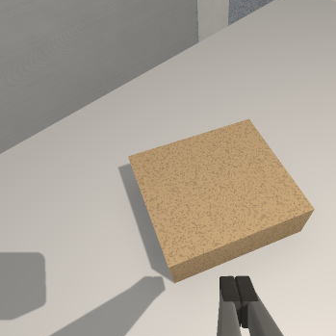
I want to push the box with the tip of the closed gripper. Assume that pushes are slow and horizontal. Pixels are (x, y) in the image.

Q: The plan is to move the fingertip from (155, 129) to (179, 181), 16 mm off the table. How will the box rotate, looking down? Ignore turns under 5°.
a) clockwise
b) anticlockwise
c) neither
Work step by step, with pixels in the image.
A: In the image, it goes mostly down.
The center of mass is at (215, 194).
The push's line passes left of the center of mass.
Pushing down, left of the center of mass, turns it counterclockwise.
Answer: b
